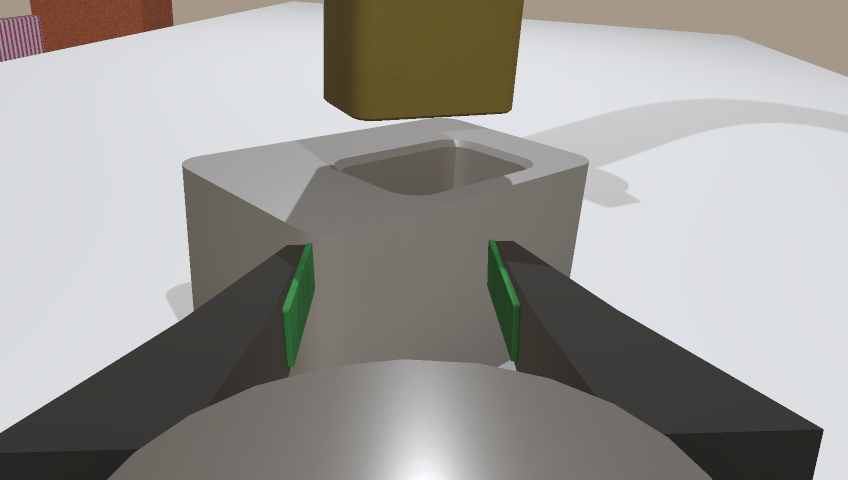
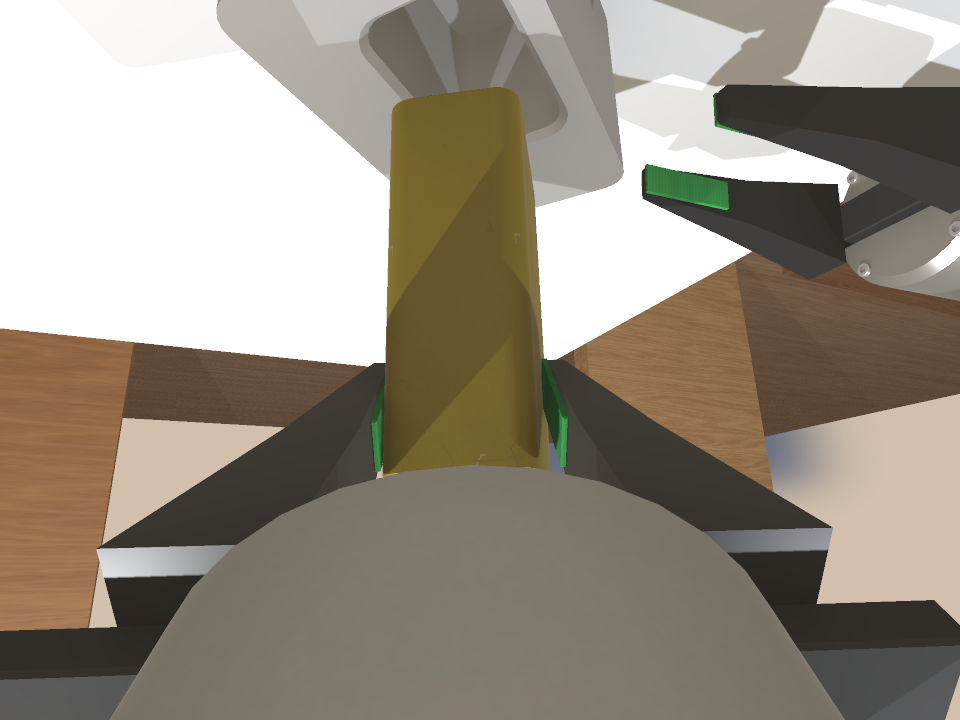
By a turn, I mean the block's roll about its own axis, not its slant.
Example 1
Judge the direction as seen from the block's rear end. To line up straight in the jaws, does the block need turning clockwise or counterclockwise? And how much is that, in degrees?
clockwise, 10.3°

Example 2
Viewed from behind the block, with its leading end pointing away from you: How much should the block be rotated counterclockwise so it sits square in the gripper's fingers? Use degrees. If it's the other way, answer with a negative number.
-10.3

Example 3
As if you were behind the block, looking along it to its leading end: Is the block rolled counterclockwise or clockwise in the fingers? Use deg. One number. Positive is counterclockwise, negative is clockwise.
10.3
